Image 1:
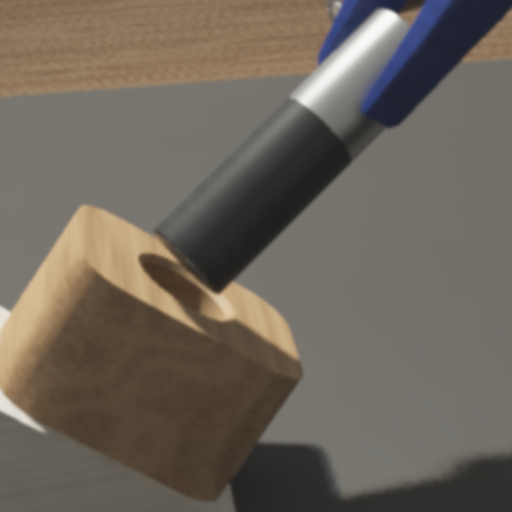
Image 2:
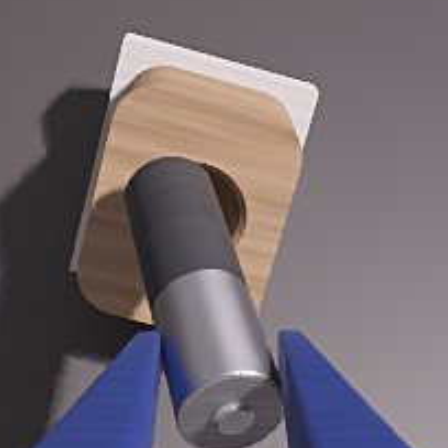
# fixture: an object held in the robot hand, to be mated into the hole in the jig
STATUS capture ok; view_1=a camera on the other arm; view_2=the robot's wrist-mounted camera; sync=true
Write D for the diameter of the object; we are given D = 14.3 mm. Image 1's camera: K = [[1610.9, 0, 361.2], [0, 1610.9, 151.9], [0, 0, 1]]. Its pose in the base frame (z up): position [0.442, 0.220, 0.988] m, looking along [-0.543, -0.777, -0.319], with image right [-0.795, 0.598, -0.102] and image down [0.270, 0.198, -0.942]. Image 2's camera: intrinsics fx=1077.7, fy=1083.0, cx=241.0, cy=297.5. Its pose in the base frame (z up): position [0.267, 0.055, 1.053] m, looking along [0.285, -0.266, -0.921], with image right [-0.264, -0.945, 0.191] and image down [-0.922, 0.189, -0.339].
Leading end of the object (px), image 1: [185, 263]
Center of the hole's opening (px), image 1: [186, 286]
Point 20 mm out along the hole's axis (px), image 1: [256, 182]
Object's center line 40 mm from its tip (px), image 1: [366, 83]
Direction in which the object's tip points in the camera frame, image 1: [-0.69, 0.69, -0.21]
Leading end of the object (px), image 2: [168, 193]
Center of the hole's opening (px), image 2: [193, 215]
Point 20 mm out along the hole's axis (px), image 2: [190, 250]
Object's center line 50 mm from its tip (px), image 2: [232, 415]
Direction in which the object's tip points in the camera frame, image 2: [-0.21, -0.63, 0.75]
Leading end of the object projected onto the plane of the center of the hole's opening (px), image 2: [169, 186]
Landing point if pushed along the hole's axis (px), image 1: [168, 287]

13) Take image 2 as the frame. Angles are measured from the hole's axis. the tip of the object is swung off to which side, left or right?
left

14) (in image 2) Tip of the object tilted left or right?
Left

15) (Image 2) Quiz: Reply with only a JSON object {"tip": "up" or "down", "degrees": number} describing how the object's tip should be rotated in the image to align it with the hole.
{"tip": "down", "degrees": 20}

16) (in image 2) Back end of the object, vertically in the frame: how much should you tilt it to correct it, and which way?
20°, up

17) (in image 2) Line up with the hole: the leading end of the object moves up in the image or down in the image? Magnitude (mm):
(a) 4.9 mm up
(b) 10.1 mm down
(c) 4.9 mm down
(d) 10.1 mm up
c

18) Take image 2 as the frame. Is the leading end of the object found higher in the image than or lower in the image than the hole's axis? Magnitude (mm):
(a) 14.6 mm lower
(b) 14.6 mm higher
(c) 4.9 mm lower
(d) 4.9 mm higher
d
